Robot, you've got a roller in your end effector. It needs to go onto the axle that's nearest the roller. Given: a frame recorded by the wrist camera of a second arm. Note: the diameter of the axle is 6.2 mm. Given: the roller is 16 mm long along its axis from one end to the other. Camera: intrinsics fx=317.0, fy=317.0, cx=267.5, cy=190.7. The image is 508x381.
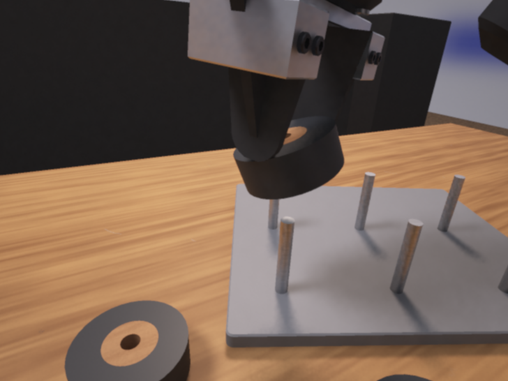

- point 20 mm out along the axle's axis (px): (291, 177)
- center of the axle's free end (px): (287, 220)
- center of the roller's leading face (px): (294, 173)

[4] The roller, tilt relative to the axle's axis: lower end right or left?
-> right

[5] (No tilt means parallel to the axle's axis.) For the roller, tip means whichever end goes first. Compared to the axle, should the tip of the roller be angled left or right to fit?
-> Left.
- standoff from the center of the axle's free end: 22.2 mm
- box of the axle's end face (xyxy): [280, 216, 294, 223]

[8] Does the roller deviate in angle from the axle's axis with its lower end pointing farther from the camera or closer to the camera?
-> farther

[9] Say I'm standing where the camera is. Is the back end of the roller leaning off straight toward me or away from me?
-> Toward
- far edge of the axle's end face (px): (288, 216)
